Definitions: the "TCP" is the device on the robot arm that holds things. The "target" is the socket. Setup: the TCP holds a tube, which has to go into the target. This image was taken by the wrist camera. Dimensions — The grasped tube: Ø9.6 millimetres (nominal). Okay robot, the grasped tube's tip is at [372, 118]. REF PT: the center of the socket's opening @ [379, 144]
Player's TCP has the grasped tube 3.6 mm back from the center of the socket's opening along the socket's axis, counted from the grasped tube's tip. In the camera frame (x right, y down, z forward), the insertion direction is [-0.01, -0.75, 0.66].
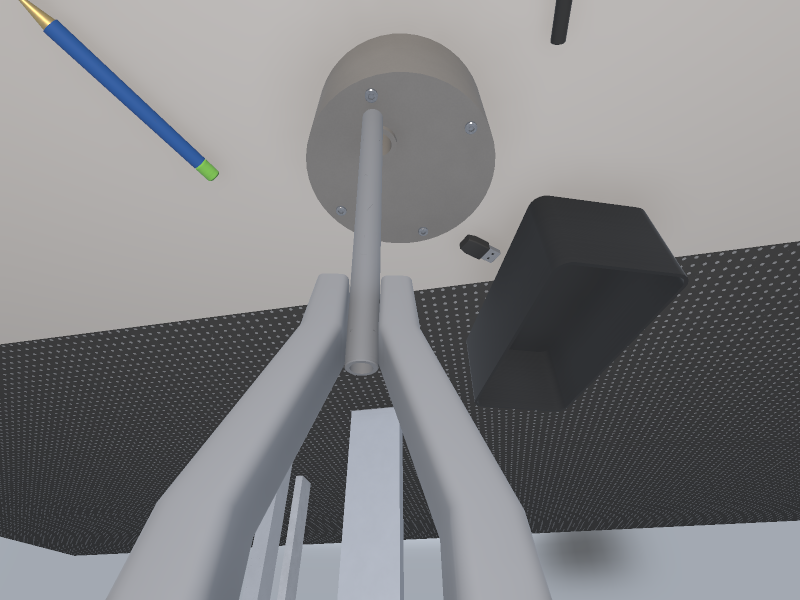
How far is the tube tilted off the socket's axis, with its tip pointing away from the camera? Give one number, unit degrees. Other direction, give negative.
-4.9
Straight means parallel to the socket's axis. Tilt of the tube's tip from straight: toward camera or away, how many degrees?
Toward, 4.9°
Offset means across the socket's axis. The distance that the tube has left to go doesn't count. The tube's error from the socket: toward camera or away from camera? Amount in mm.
Toward camera, 14.6 mm.
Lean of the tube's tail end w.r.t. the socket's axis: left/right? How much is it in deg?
right, 1.0°
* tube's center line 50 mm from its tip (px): [369, 187]
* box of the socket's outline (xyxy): [367, 133, 391, 155]
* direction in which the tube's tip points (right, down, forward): [-0.01, -0.80, 0.59]
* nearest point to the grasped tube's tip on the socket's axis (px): [379, 148]
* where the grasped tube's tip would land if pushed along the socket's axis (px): [373, 115]
